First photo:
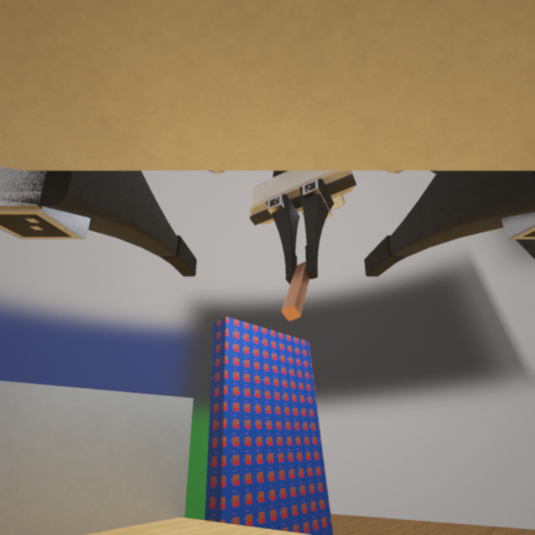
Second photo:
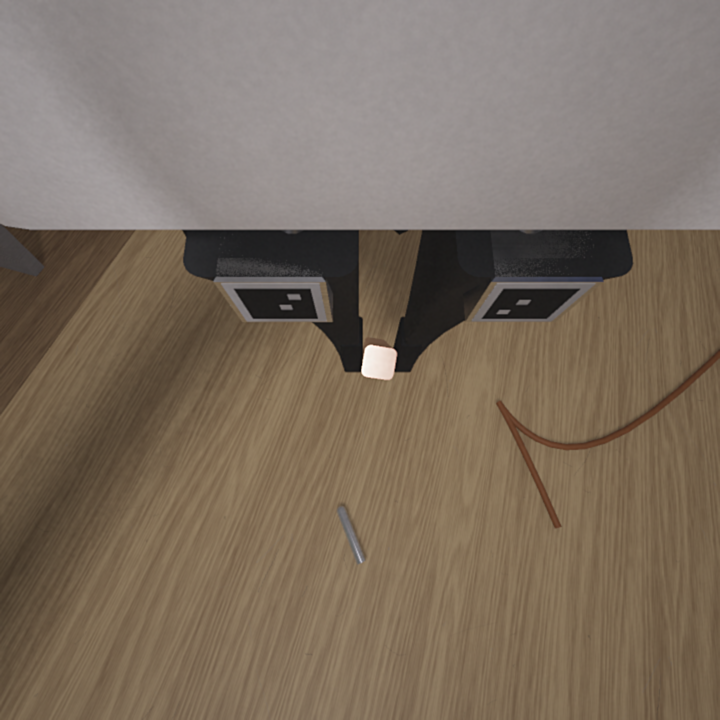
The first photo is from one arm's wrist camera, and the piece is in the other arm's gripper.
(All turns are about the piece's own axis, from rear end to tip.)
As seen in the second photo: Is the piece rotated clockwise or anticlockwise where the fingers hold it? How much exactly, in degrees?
8.9 deg clockwise
